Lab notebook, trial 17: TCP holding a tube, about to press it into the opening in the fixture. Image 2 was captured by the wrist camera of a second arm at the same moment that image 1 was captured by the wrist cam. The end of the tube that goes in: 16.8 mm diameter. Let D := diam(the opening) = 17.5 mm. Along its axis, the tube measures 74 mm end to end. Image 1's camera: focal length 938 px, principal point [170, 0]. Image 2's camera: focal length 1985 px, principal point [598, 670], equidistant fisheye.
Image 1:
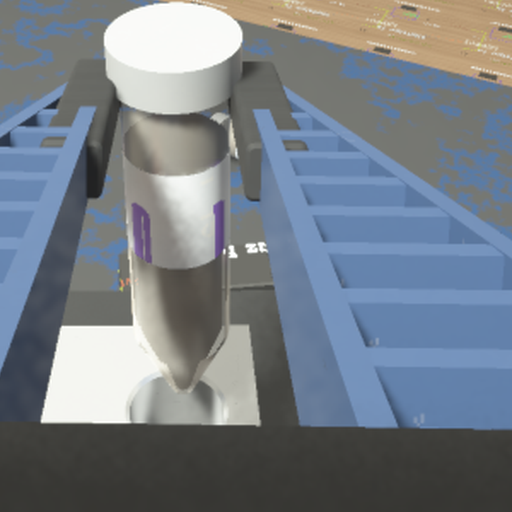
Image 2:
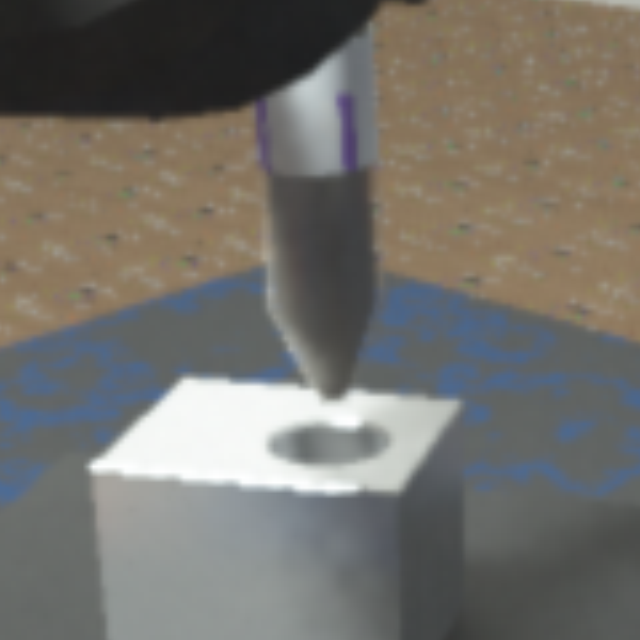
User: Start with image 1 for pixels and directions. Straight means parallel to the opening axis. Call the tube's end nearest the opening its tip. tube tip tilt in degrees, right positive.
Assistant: 2
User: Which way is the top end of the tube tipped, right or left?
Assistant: It's tipped left.
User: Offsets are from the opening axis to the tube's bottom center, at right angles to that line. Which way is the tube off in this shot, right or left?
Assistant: It's off to the right.
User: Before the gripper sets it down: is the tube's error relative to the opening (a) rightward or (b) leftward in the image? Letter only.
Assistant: a
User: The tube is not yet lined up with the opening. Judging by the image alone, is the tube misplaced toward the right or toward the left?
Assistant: Toward the right
